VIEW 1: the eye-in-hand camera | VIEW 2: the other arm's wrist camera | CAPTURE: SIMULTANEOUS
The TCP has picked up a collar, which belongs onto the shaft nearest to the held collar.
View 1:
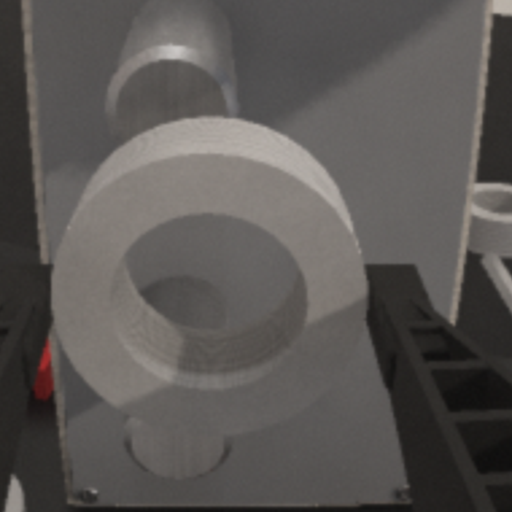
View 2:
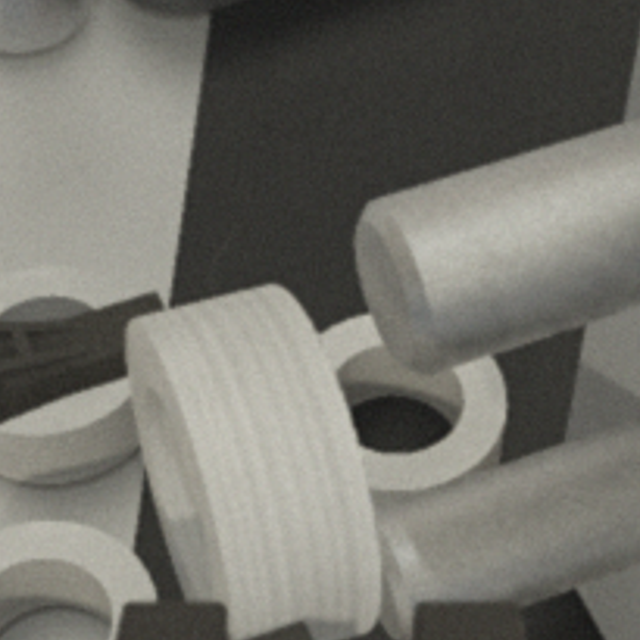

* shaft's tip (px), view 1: [171, 113]
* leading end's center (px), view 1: [211, 253]
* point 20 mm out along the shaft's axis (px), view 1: [165, 153]
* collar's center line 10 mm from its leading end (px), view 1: [210, 278]
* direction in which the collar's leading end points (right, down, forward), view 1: [0.04, -0.34, 0.94]
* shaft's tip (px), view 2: [383, 294]
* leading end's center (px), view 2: [316, 459]
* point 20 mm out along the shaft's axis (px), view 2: [240, 339]
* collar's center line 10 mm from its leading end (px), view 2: [247, 478]
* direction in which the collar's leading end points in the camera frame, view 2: [0.94, -0.26, 0.22]
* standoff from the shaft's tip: 13 mm
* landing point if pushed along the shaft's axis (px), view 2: [401, 430]
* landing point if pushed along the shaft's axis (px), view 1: [211, 221]

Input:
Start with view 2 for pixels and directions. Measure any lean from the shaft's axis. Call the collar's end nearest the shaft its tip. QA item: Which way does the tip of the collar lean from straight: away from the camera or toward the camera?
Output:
The tip leans 1.9° away from the camera.

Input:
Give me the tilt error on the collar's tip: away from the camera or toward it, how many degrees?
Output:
Away from the camera, 1.9°

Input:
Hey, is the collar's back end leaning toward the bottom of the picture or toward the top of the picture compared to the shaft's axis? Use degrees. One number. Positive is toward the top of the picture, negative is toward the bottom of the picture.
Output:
3.2

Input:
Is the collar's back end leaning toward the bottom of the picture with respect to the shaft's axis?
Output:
no

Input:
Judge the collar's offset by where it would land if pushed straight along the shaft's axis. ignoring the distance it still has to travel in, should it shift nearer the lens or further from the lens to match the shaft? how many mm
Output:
nearer the lens, 13 mm

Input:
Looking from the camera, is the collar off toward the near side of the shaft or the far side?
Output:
Far side
